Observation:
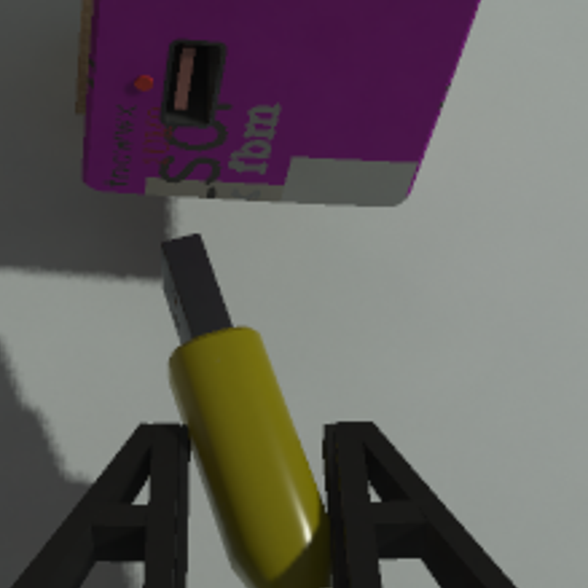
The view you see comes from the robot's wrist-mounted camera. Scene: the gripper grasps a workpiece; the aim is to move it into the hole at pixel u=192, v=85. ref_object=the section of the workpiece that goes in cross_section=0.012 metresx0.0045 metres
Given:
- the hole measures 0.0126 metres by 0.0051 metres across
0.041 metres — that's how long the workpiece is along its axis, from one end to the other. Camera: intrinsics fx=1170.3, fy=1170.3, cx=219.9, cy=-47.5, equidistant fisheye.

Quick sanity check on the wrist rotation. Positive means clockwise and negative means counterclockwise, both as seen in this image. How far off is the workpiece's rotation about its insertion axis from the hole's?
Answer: -7°

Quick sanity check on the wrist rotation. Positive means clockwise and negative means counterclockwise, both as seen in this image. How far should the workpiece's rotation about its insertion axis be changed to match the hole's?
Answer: 7°

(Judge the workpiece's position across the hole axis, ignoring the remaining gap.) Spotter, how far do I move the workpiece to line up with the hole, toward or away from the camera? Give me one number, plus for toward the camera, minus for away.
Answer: +16 mm

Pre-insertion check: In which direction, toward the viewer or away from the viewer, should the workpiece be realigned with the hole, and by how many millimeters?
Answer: Toward the viewer, 16 mm

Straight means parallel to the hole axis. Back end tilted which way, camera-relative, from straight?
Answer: Away from the camera.

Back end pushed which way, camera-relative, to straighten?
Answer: Toward the camera.
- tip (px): [180, 260]
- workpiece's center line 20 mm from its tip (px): [235, 420]
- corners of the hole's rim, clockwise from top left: [175, 42], [222, 46], [208, 125], [164, 122]
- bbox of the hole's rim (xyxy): [164, 42, 222, 125]
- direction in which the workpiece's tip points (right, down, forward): [-0.31, -0.73, 0.61]

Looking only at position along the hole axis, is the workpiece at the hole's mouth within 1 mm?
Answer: no
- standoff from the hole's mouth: 12 mm
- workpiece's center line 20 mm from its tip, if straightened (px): [180, 415]
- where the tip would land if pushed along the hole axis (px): [179, 177]
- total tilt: 19°
